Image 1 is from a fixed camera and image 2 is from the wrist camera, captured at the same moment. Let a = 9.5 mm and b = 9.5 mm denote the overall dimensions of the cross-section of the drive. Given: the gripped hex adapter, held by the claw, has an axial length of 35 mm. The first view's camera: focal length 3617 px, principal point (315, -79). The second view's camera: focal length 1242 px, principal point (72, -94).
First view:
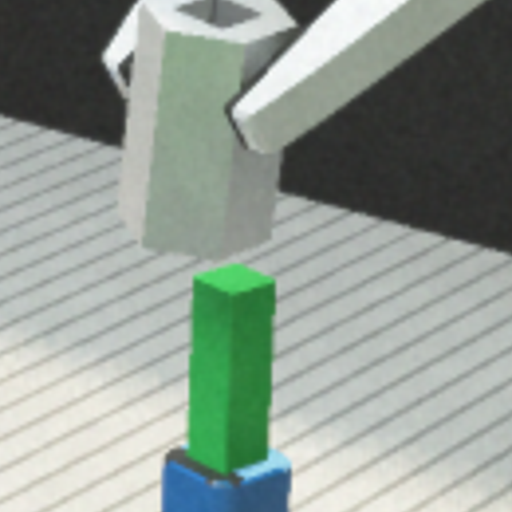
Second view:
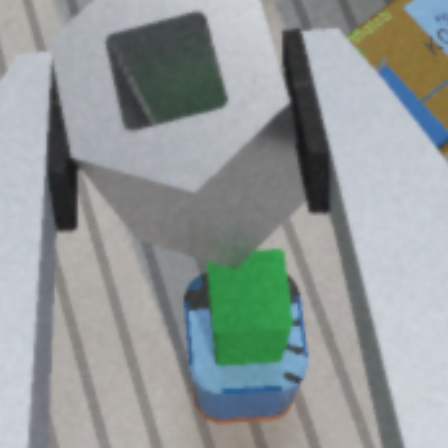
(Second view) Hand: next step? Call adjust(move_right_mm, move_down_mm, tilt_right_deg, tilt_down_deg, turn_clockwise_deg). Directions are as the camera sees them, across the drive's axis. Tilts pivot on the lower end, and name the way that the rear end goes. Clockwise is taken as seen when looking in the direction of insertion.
adjust(4.0, 11.7, 6, 0, 8)
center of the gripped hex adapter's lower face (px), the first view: (193, 227)
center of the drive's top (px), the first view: (234, 278)
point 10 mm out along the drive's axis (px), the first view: (236, 217)
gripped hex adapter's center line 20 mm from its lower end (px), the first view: (207, 106)
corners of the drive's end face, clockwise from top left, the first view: (190, 276), (237, 262), (278, 280), (231, 294)
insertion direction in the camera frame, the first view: [-0.04, 0.96, 0.27]
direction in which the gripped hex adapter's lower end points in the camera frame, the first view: [-0.12, 0.93, 0.35]
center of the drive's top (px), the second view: (249, 290)
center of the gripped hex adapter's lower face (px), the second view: (210, 170)
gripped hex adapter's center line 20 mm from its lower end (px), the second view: (187, 119)
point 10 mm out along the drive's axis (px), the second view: (251, 274)
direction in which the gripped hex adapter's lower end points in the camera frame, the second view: [0.22, 0.45, 0.87]
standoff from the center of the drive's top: 11.9 mm
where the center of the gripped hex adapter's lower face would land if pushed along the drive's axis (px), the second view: (211, 195)
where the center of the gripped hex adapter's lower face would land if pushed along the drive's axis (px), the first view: (190, 302)
